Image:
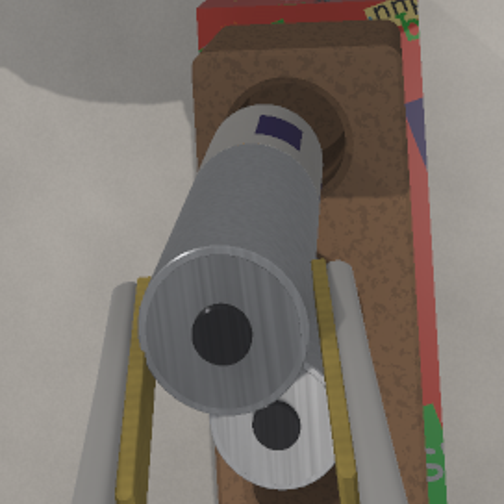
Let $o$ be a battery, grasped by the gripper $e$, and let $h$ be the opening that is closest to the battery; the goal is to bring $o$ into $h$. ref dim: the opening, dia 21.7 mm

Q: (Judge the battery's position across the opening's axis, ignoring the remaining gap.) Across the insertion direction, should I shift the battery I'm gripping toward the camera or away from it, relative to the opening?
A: I should shift it toward the camera.

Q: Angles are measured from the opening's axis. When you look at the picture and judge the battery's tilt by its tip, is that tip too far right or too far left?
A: The tip is too far left.

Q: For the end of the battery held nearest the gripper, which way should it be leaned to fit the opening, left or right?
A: left

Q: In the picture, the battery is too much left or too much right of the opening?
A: Too much left

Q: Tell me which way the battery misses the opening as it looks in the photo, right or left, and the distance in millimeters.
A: Left, 2.6 millimeters
